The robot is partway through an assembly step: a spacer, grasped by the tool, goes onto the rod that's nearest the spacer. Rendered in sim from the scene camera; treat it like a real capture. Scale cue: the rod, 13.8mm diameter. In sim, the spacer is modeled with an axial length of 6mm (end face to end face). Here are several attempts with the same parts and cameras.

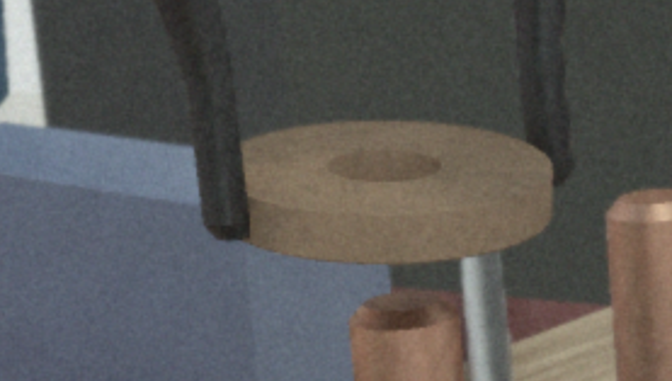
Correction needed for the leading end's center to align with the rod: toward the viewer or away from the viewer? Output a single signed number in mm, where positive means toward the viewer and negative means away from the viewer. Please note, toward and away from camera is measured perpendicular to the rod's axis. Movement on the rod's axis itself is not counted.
3

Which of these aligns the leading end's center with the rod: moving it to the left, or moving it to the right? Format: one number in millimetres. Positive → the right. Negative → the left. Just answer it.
1

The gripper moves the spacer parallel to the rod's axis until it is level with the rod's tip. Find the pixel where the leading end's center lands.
[391, 295]

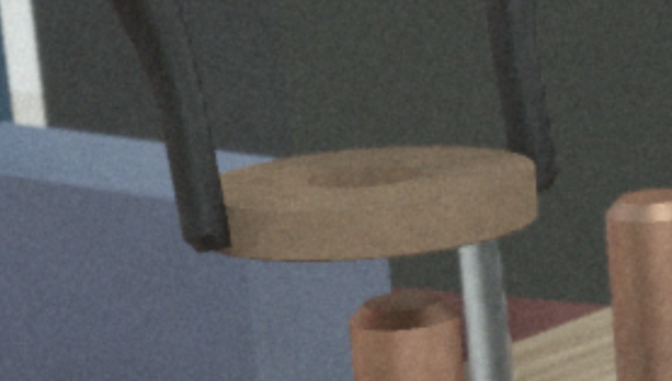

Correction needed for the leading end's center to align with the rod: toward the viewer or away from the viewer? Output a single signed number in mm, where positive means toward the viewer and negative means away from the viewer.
-2

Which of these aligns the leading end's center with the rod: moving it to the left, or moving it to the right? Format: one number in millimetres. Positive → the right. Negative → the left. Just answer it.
3

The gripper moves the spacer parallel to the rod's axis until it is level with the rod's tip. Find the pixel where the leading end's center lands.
[376, 306]

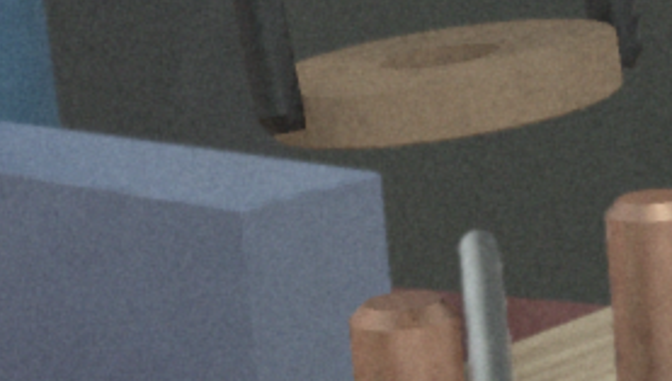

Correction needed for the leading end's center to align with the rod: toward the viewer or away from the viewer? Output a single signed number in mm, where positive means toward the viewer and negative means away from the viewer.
-12

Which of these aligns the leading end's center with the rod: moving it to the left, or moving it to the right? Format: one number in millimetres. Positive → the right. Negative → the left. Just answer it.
-8

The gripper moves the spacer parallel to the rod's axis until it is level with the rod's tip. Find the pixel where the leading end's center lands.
[465, 319]

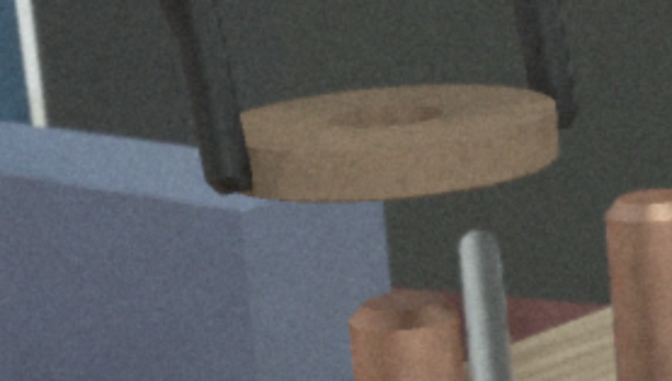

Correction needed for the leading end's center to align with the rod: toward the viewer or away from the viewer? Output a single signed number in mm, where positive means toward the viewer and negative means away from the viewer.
0

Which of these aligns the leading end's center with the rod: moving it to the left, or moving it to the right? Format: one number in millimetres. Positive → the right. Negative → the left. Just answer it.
0

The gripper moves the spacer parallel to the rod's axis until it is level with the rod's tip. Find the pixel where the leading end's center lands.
[401, 300]

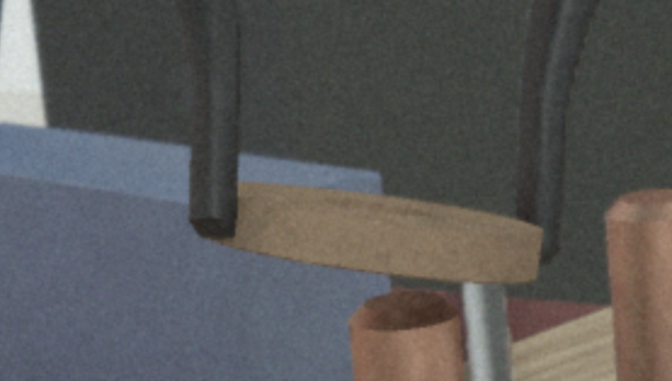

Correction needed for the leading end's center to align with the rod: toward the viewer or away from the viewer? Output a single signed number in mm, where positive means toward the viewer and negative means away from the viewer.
-2

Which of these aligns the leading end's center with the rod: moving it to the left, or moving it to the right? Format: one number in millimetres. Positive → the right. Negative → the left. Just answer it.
4

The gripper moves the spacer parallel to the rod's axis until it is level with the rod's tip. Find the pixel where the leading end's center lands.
[373, 308]

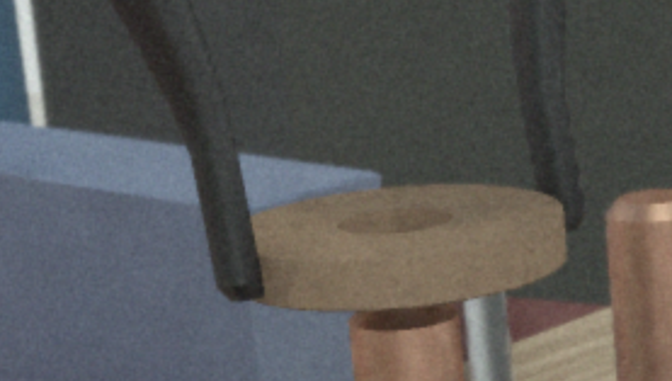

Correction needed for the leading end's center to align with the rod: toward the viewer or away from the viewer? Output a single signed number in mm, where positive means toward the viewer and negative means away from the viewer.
0

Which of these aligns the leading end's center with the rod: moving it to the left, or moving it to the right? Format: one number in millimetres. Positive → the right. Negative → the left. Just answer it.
0

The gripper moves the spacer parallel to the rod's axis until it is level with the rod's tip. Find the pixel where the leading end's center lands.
[402, 301]

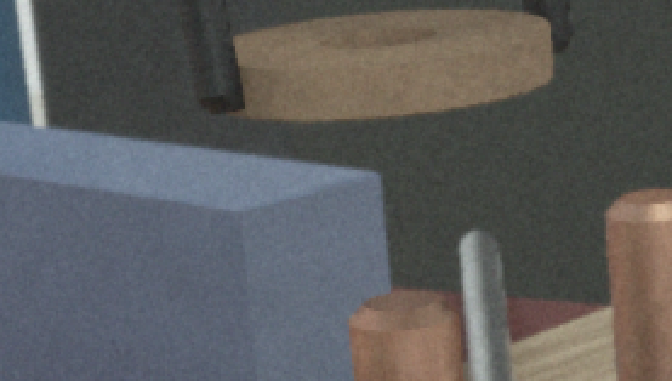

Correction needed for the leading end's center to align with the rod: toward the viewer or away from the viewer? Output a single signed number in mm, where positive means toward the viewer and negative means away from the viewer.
0

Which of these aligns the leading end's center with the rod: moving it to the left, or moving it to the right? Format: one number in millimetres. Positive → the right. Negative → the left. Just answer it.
0

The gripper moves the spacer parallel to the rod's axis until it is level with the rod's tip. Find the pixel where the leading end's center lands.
[402, 301]
